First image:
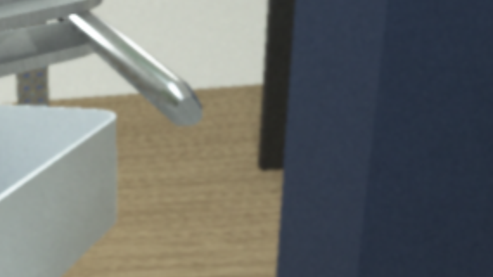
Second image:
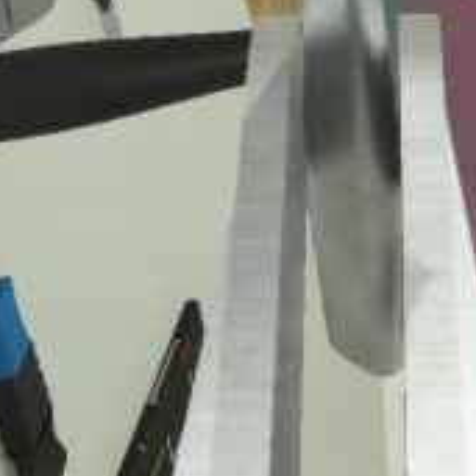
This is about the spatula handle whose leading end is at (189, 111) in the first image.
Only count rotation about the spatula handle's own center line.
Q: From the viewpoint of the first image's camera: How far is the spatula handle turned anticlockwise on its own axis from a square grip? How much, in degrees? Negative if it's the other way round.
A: 30
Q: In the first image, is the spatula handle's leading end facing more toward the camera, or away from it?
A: toward
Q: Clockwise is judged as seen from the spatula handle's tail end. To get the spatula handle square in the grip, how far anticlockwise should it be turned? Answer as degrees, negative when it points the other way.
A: 30
